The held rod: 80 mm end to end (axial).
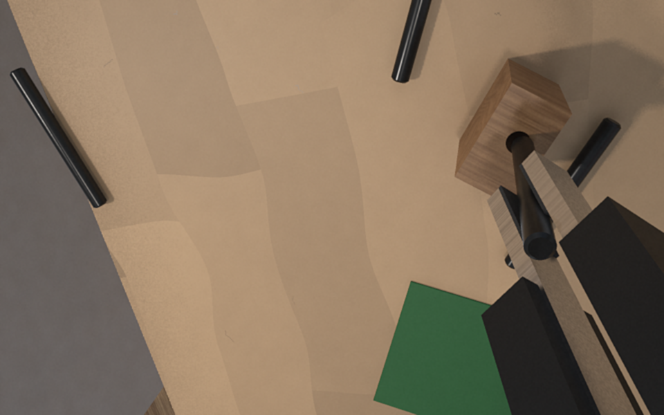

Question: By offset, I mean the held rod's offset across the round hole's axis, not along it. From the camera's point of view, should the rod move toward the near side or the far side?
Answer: Toward the near side.
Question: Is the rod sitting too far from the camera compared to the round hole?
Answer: Yes
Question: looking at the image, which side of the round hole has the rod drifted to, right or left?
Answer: right
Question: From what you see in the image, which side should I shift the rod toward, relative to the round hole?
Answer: The left
